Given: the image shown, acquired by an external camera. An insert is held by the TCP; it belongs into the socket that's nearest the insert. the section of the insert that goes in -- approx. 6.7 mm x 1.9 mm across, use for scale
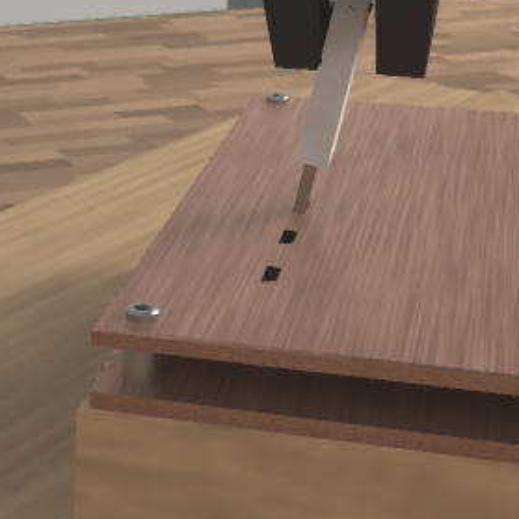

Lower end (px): (301, 207)
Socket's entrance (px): (303, 204)
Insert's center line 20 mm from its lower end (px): (331, 89)
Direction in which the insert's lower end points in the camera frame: [-0.15, 0.88, 0.45]

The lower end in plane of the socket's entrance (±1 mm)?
Yes
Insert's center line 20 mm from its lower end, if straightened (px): (309, 84)

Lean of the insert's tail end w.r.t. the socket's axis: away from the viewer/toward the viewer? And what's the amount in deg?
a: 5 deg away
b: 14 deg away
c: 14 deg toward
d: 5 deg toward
d

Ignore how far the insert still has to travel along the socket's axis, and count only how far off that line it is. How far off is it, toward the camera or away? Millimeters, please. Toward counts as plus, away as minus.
+3 mm

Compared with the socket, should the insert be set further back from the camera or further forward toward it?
Further back

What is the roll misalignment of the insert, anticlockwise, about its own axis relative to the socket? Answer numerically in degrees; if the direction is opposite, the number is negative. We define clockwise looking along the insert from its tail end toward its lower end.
0

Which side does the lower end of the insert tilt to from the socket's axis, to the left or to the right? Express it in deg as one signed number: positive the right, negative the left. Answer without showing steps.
-10

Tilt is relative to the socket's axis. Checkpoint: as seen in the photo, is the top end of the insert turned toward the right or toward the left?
right
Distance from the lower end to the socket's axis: 3 mm
